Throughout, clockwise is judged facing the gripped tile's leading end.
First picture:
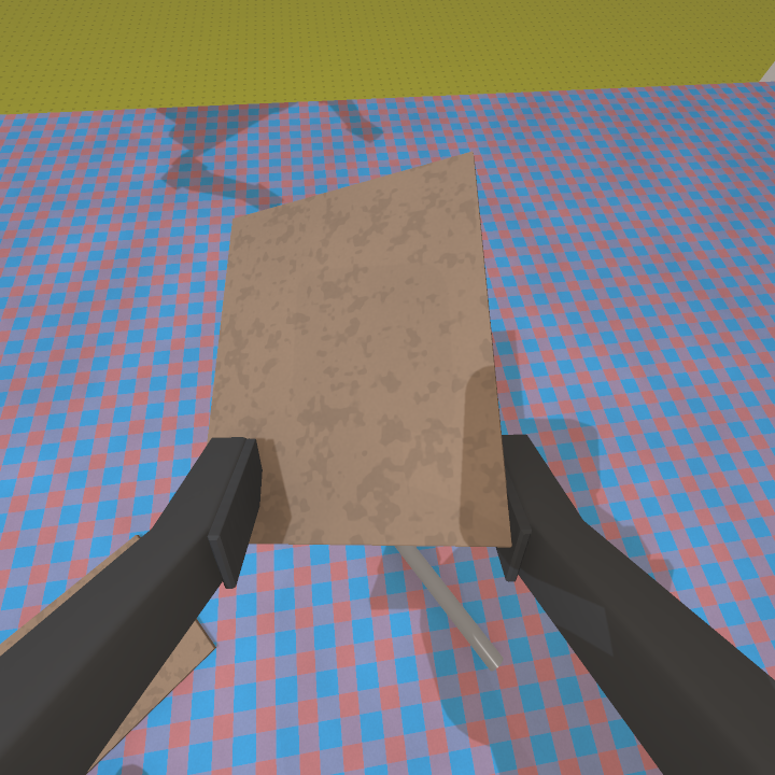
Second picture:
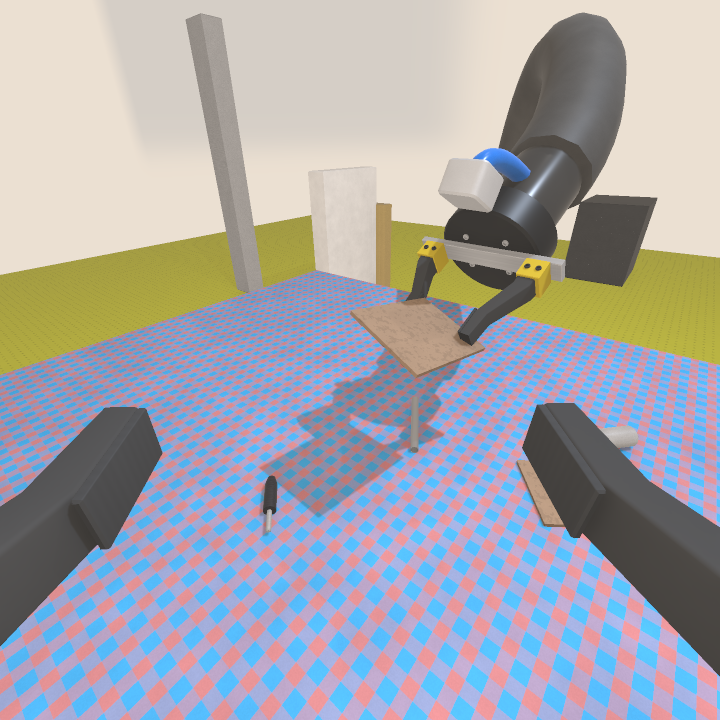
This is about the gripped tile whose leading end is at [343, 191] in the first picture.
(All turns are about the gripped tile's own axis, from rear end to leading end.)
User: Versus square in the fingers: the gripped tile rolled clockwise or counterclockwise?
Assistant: Clockwise

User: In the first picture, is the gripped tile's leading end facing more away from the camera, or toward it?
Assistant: Away

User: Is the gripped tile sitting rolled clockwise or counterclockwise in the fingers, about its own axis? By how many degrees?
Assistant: 21° clockwise
